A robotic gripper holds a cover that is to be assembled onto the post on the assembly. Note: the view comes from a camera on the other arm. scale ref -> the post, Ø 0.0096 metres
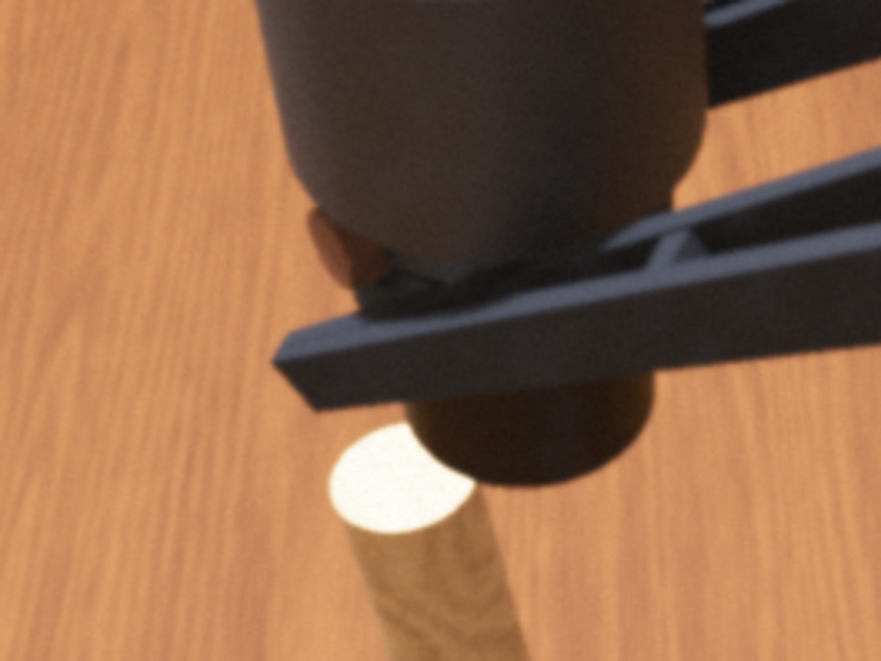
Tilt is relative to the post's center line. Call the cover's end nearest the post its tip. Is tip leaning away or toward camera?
away
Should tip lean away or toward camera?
toward
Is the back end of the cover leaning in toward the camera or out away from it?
toward
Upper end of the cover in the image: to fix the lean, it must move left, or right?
left
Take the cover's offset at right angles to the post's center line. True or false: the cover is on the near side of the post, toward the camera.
True
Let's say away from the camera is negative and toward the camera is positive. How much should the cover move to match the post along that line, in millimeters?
-6.8 mm
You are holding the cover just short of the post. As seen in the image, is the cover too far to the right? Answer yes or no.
Yes
